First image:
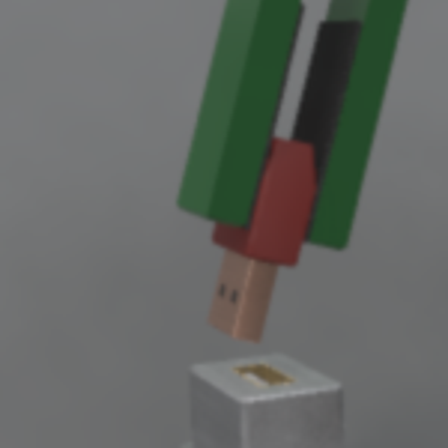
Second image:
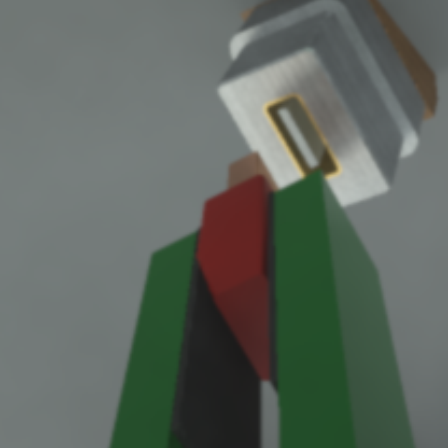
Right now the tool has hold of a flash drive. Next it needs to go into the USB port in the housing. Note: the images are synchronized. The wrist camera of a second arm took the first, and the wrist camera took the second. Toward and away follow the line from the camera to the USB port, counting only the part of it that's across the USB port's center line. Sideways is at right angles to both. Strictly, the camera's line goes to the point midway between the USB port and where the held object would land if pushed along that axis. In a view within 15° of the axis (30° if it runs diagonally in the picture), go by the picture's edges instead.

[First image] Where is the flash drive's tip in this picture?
(232, 333)

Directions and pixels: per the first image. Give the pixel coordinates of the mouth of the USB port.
(262, 374)

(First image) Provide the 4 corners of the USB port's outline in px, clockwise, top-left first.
(232, 368), (263, 364), (295, 381), (262, 386)

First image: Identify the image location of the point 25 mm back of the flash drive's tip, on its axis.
(273, 170)

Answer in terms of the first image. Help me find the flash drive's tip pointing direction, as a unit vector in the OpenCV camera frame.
[-0.24, 0.97, 0.00]

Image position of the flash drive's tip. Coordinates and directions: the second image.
(263, 193)

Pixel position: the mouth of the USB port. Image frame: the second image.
(302, 139)

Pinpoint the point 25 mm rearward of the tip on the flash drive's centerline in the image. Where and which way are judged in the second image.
(263, 300)

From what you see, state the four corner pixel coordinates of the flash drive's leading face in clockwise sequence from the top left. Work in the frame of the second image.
(227, 164), (257, 149), (299, 222), (270, 236)

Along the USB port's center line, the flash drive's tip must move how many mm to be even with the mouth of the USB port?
7.5 mm

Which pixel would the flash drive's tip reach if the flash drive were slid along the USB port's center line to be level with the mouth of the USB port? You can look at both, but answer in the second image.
(277, 163)

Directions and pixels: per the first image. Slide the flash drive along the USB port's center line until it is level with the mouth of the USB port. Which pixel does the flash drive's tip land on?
(235, 382)

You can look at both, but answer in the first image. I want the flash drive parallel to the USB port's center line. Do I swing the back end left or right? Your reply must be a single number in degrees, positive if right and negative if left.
-17

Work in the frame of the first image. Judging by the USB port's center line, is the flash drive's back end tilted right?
Yes

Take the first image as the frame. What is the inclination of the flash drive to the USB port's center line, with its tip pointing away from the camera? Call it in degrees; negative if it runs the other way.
-6

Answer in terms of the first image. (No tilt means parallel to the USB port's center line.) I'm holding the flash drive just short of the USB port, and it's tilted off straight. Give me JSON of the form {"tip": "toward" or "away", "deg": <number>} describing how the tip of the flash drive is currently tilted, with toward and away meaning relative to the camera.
{"tip": "toward", "deg": 6}

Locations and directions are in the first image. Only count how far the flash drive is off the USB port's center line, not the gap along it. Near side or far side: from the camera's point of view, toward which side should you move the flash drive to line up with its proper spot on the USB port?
Far side

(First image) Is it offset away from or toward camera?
Toward

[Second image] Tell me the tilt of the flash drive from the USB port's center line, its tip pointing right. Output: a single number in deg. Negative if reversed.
-12

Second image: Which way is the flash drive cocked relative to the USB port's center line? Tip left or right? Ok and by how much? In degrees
Left, 12 deg
